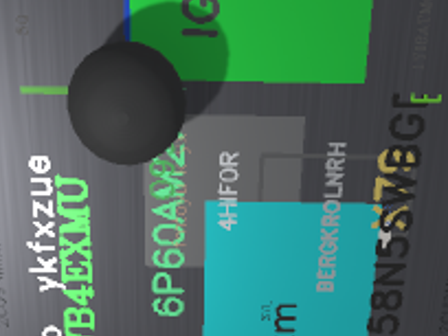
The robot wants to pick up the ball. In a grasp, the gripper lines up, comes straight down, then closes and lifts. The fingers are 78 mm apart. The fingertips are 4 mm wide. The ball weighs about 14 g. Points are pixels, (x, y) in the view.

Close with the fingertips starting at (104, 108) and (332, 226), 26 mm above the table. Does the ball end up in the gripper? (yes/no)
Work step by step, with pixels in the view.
Way in: a finger hits the ball at (103, 106).
Answer: no
